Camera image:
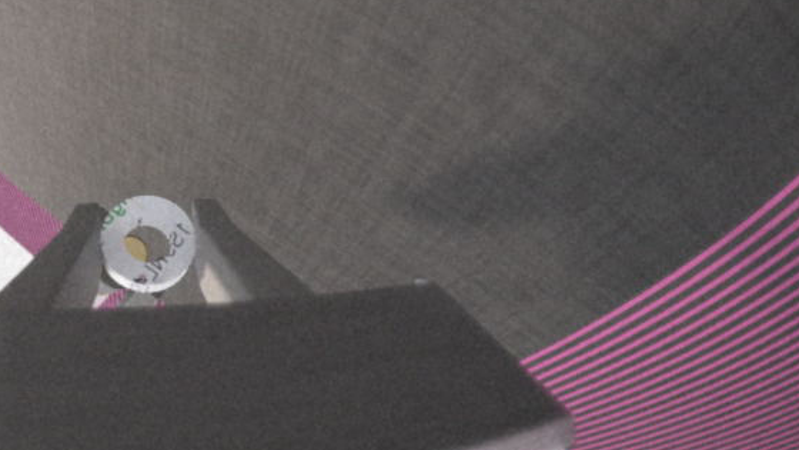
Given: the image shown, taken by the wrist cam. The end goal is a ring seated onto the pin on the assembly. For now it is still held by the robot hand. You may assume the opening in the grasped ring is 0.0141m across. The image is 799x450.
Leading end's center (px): [146, 248]
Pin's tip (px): [130, 253]
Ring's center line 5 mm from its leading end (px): [147, 242]
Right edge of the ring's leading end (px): [191, 247]
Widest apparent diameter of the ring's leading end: 92 px
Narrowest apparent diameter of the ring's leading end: 85 px
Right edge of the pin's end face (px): [146, 254]
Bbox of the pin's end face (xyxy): [114, 237, 146, 270]
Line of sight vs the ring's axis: 21 degrees
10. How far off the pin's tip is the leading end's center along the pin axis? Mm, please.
Hard to tell when looking along the axis: roughly 0 to 11 mm. A side view would help.
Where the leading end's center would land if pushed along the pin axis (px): [144, 249]
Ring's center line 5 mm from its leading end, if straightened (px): [149, 245]
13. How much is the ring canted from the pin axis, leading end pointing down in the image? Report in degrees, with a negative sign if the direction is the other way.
13
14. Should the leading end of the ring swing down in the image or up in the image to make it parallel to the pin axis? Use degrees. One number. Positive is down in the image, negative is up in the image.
-13
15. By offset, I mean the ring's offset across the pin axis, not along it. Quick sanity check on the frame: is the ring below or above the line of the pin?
Above
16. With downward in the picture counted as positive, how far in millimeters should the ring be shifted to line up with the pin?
+1.4 mm
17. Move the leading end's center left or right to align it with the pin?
Left
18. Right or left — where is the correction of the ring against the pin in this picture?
Left
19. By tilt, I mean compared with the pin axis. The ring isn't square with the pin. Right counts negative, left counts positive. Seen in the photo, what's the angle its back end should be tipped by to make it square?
-5°
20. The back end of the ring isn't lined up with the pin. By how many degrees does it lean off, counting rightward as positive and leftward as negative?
-5°
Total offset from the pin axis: 4.4 mm
